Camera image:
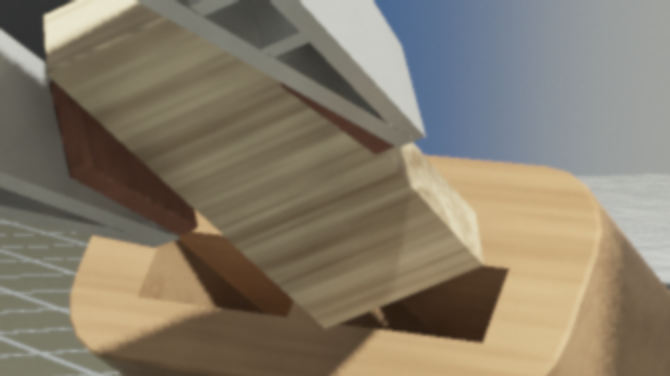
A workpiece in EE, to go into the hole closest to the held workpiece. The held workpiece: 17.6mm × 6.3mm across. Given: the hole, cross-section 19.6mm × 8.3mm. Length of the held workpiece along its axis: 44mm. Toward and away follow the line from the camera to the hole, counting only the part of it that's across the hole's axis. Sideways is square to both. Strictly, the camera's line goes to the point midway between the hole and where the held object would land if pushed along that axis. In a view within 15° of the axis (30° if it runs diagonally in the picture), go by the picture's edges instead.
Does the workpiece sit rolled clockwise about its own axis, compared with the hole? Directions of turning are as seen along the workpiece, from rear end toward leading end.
No
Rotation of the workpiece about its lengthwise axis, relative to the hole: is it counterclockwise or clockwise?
Counterclockwise
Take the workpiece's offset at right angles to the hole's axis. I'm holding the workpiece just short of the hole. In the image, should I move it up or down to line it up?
down
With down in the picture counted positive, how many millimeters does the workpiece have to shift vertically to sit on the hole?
0.8 mm
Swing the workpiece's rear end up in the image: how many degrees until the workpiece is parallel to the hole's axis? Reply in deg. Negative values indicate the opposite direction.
0
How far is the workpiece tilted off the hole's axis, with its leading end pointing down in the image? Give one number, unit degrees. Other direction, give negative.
0
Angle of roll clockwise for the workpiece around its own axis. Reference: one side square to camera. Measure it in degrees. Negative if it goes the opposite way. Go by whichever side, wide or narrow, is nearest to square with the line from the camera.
29
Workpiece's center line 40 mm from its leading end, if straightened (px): (169, 41)
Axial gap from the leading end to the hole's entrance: 3.0 mm
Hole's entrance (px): (412, 295)
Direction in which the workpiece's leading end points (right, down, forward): [0.35, 0.39, 0.85]
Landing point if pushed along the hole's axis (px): (415, 286)
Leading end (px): (401, 272)
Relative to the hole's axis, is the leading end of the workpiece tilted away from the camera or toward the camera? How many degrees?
Toward, 2°
